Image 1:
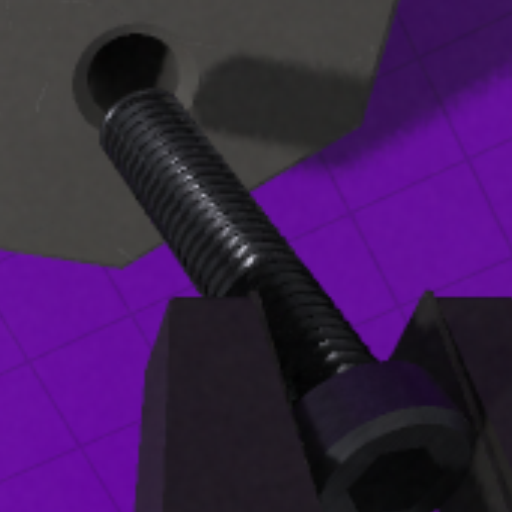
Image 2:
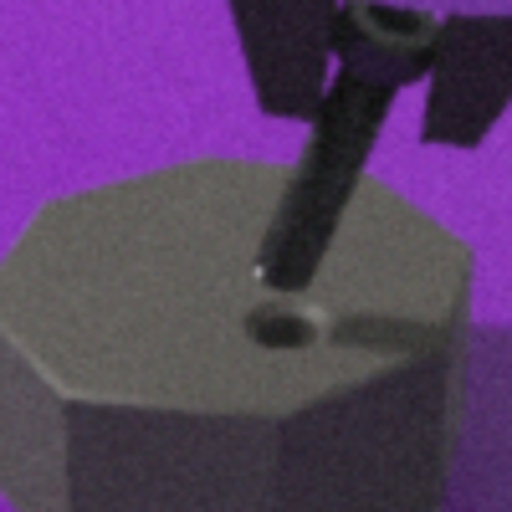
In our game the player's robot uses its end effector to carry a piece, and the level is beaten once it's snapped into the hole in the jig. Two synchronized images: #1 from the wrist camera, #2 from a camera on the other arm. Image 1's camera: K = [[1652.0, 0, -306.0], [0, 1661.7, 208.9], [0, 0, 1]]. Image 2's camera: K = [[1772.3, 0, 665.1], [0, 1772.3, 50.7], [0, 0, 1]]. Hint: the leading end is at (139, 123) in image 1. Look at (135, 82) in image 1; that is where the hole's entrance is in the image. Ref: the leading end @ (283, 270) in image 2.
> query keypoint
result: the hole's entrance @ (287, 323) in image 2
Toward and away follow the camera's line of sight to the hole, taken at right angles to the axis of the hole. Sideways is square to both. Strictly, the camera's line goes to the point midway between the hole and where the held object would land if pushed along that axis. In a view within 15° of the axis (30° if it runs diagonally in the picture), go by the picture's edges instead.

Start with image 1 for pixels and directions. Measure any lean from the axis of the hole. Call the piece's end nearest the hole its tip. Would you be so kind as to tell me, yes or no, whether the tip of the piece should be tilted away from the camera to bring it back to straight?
Yes
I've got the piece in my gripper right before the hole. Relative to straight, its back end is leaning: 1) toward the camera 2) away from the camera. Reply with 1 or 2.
2
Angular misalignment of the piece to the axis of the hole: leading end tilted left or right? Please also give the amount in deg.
11 degrees left
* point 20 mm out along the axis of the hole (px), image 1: (162, 163)
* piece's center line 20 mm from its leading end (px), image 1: (238, 262)
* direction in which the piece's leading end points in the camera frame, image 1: [-0.18, -0.59, 0.79]
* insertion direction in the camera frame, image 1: [0.13, -0.40, 0.91]
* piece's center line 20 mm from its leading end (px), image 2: (330, 162)
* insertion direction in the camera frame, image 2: [-0.10, 0.90, 0.41]
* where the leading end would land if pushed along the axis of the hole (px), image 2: (282, 327)
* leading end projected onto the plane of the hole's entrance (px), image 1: (129, 90)
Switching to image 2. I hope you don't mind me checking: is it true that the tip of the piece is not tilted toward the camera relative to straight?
Yes
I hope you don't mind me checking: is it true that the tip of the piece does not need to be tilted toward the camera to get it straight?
No
